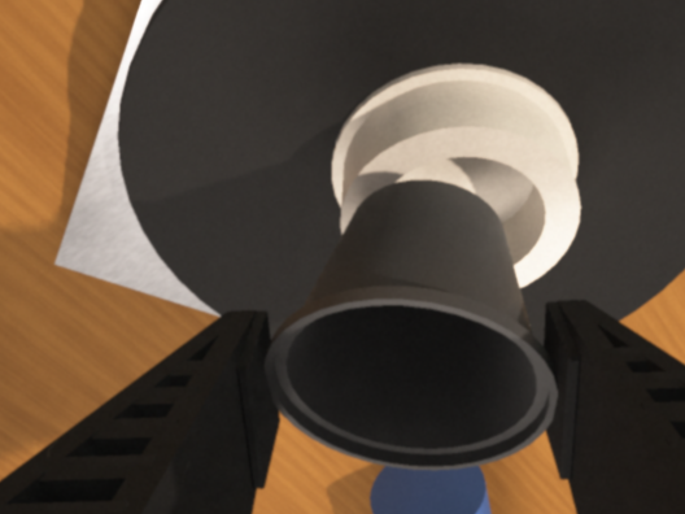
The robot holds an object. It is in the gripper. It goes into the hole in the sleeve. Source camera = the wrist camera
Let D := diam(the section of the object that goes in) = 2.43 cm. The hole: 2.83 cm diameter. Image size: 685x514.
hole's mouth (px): (459, 224)
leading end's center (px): (426, 239)
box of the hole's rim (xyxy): [374, 157, 545, 282]
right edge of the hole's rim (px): (545, 217)
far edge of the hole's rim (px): (463, 282)
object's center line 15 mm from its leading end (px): (418, 313)
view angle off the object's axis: 44 deg
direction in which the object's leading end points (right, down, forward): [0.11, -0.70, 0.70]
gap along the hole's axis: 6.7 mm
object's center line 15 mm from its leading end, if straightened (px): (431, 313)
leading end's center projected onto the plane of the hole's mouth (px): (425, 211)
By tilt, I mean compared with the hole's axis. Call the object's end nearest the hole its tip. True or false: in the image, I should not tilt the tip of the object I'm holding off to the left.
False
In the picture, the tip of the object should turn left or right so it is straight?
left
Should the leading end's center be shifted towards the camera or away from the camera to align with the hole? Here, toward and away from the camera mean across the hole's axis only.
away
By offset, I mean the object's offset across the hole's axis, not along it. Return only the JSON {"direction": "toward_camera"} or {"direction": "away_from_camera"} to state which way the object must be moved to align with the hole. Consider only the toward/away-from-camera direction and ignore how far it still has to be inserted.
{"direction": "away_from_camera"}
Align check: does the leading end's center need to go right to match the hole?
yes
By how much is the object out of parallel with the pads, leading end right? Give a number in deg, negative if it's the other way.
7
